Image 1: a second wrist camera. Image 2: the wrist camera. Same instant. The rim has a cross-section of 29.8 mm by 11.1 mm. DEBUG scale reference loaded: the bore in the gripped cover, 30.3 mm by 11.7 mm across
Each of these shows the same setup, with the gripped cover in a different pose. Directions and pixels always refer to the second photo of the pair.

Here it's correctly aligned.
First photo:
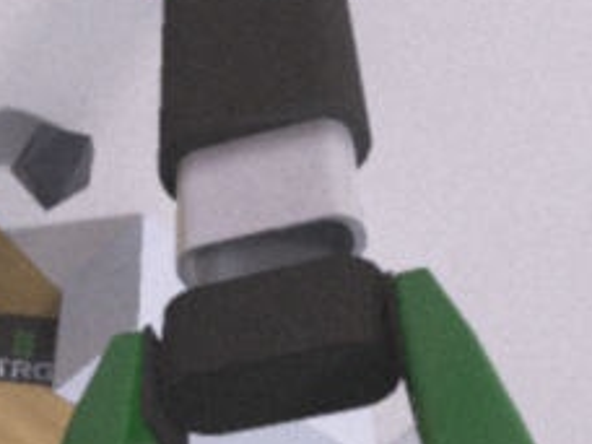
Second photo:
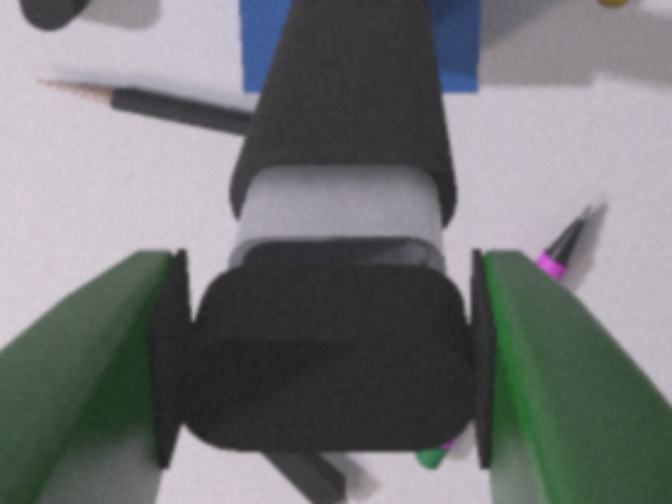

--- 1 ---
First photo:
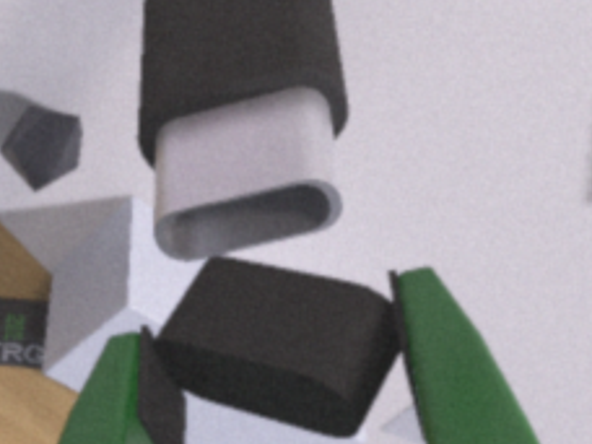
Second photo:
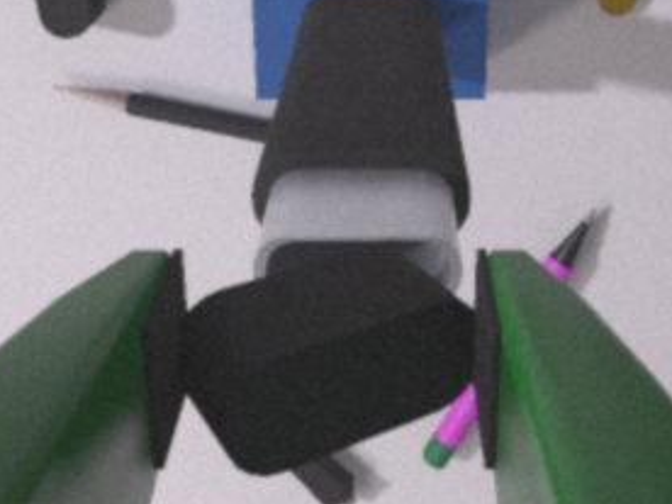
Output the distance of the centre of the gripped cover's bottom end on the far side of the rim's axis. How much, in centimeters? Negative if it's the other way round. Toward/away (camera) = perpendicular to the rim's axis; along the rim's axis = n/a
-0.2

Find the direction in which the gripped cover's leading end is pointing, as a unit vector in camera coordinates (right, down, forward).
[-0.51, -0.26, 0.82]

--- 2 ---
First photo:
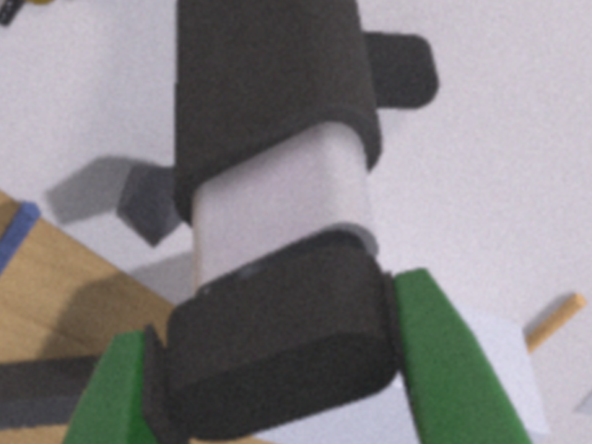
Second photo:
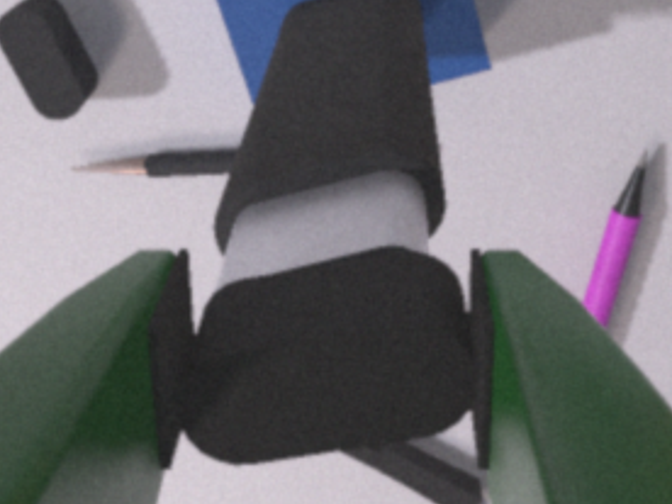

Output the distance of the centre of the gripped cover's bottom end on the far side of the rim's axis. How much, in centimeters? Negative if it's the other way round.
-0.1

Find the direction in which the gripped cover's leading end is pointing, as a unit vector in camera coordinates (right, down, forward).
[0.00, -0.32, 0.95]

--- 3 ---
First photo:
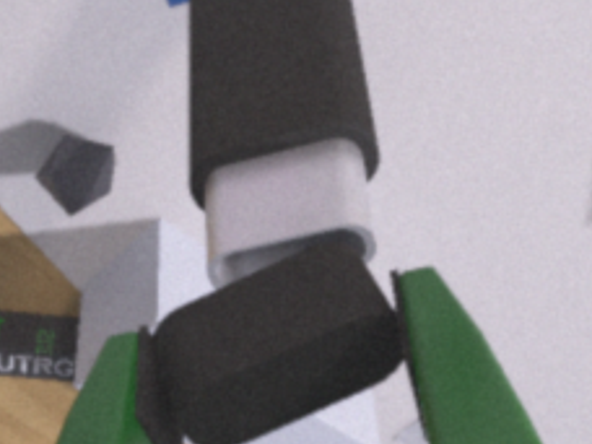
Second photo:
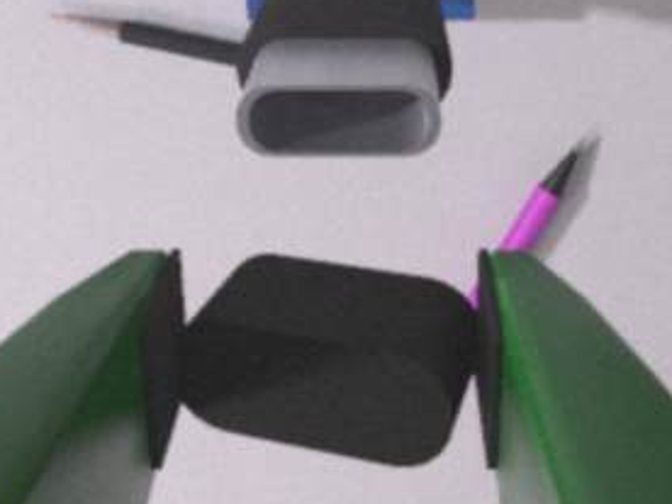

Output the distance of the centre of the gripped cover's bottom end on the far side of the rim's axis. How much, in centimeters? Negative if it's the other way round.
1.6

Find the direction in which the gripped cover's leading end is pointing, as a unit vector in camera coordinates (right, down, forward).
[0.29, -0.30, 0.91]
